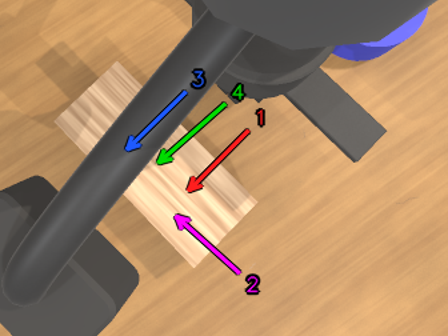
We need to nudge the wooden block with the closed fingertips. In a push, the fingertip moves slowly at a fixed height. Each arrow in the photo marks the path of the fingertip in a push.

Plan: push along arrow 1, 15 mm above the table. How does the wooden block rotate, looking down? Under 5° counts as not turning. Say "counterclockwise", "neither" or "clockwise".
clockwise
